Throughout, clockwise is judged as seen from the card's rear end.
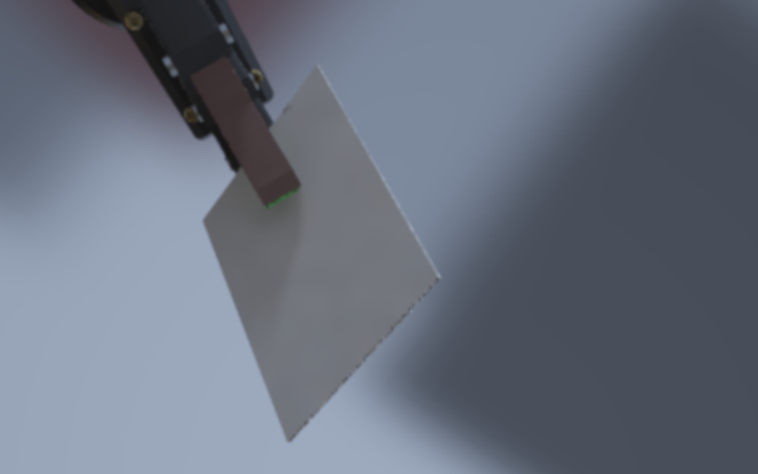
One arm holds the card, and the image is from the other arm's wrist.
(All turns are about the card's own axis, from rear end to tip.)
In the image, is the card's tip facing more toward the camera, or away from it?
toward

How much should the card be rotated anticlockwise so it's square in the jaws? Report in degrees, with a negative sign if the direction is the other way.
28

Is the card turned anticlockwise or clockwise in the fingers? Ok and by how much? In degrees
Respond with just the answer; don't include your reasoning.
28 deg clockwise
